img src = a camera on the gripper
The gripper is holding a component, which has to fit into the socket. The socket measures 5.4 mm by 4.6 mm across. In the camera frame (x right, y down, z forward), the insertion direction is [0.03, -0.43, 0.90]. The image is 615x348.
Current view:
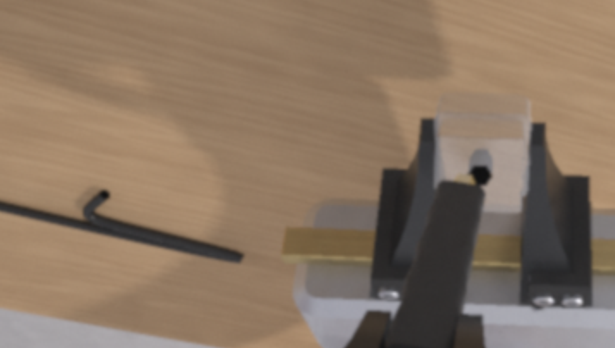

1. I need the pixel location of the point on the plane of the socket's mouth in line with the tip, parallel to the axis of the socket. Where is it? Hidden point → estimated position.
(465, 169)
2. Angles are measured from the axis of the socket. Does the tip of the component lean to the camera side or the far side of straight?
It leans to the far side, by 3°.
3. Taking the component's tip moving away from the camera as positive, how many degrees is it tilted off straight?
3°
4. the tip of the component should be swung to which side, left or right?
left
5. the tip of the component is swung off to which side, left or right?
right
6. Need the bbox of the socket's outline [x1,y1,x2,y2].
[468, 165, 491, 185]
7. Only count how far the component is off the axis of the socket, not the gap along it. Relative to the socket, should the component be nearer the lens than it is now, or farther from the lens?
Farther
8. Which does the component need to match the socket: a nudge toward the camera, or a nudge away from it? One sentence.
It needs a nudge away from the camera.
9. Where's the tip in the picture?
(464, 183)
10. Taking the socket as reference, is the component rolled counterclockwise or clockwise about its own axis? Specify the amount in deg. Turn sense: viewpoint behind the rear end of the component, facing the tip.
Clockwise, 7 deg
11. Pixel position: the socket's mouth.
(479, 175)
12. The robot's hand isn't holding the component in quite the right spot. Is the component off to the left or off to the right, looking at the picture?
It's off to the left.
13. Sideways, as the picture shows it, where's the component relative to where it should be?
Too far left
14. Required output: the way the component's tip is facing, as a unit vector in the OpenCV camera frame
[0.07, -0.37, 0.93]
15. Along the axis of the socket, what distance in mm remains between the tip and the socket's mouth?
7.1 mm
